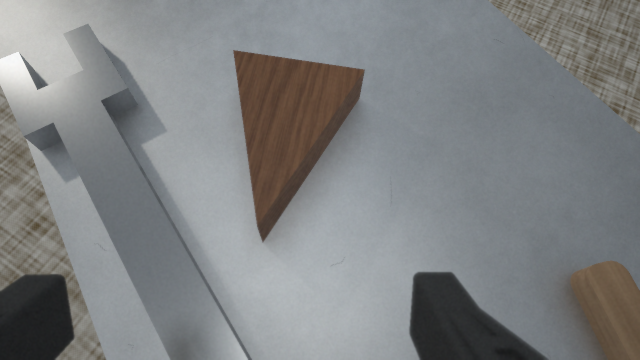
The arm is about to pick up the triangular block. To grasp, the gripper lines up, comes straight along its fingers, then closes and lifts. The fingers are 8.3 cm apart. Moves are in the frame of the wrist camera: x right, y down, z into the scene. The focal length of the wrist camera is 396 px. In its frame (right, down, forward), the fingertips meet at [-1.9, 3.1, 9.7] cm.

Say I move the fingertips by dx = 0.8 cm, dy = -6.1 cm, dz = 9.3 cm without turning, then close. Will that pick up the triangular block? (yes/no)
yes

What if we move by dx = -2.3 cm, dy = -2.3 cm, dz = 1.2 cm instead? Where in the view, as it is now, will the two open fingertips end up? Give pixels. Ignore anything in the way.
[12, 207] and [317, 207]

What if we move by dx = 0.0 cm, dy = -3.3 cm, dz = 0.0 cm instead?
[71, 170] and [410, 170]

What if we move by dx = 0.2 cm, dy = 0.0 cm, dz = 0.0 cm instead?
[80, 307] and [420, 304]

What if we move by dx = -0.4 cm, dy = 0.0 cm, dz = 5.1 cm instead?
[146, 263] and [368, 262]
